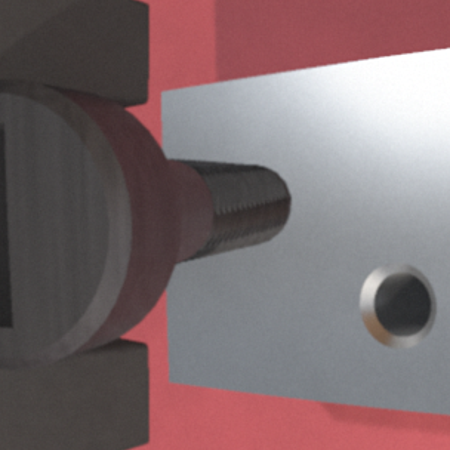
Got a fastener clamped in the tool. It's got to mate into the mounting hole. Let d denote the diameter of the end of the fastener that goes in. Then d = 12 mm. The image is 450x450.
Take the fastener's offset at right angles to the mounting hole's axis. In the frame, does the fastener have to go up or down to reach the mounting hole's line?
It has to go down in the frame.

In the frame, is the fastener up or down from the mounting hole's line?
It's up from the line in the frame.

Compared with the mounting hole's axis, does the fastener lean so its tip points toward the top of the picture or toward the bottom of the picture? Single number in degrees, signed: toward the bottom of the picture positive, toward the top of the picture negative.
-4

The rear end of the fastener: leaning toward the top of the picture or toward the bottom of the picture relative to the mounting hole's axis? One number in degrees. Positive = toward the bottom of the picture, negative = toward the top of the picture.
4

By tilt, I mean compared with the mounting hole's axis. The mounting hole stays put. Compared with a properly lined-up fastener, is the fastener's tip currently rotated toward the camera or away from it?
The tip is rotated 19° away from the camera.

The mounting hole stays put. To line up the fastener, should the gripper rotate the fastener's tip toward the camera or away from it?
Rotate the tip 19° toward the camera.
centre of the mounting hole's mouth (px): (397, 305)
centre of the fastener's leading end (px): (254, 204)
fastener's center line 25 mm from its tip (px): (190, 209)
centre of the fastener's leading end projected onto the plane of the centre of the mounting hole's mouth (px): (393, 204)
